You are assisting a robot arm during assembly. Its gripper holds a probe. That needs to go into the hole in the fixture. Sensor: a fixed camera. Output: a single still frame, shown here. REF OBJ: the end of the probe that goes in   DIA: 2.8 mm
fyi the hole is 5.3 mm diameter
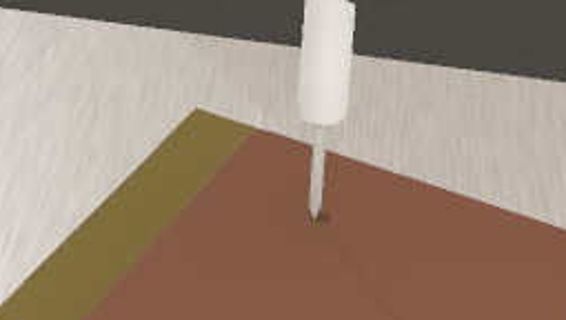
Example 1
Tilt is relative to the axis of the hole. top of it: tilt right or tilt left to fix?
right

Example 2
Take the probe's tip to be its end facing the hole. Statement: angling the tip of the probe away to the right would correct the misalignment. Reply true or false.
false

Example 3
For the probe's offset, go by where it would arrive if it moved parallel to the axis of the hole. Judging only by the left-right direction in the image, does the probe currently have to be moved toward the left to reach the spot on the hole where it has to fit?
No

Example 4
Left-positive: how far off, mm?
1.3 mm

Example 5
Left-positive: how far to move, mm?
-1.3 mm

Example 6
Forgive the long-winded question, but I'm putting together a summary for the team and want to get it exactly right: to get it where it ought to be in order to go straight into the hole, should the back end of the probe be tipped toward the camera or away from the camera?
Away

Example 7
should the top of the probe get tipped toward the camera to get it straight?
no
